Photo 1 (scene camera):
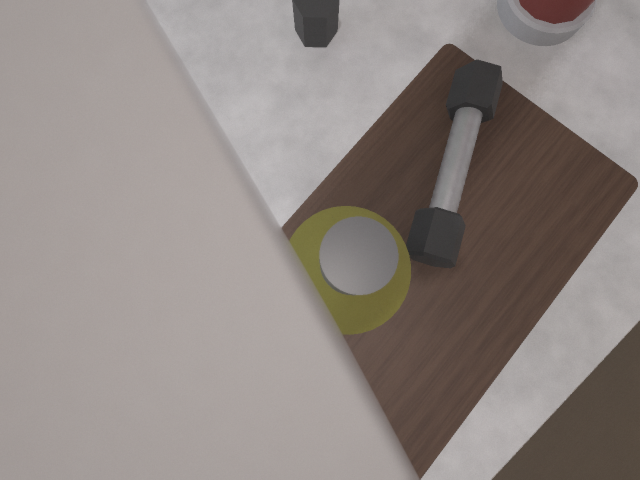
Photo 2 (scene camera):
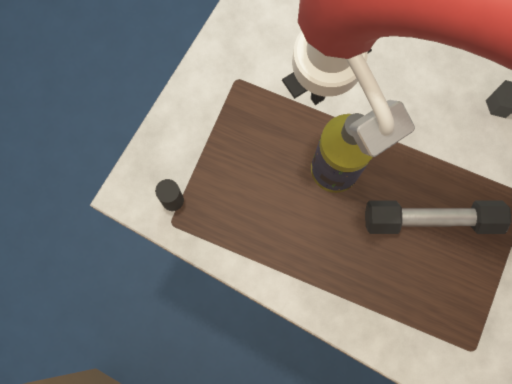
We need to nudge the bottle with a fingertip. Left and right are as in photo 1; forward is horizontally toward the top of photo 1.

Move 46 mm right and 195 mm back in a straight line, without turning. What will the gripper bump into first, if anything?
Nothing
